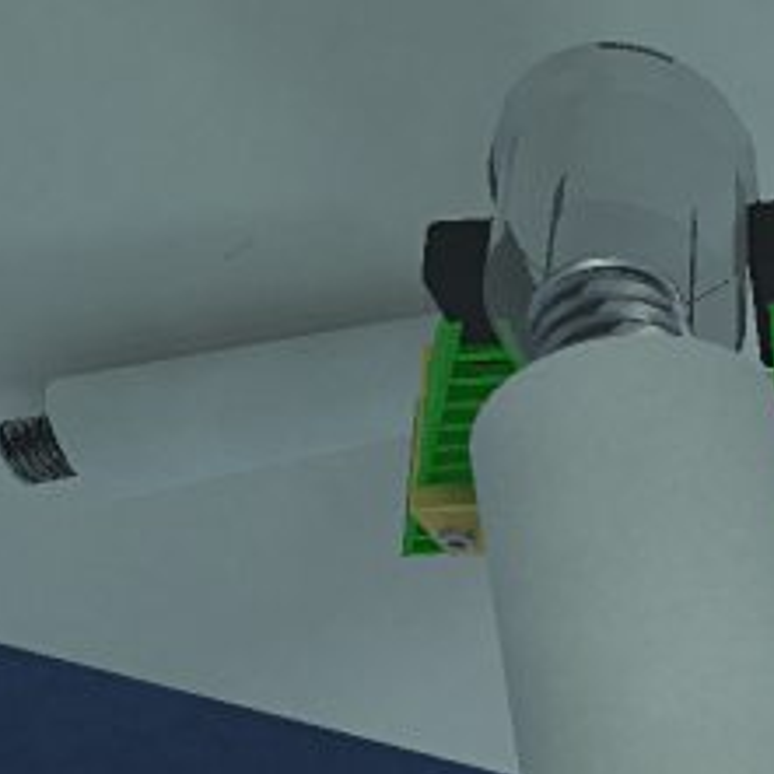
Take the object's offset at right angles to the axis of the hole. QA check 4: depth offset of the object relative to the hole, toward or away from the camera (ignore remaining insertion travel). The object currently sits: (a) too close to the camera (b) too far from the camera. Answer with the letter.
a

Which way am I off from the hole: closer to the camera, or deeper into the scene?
Closer to the camera.

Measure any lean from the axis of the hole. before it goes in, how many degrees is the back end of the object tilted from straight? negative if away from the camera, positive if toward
-3°

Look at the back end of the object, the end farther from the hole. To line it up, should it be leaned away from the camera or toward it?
Toward it

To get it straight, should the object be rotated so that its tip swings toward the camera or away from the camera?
Away from the camera

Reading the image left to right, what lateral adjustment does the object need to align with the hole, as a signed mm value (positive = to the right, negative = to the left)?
+1 mm

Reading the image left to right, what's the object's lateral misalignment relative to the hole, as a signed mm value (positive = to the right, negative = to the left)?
-1 mm

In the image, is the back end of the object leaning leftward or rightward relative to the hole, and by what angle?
Rightward, 13°
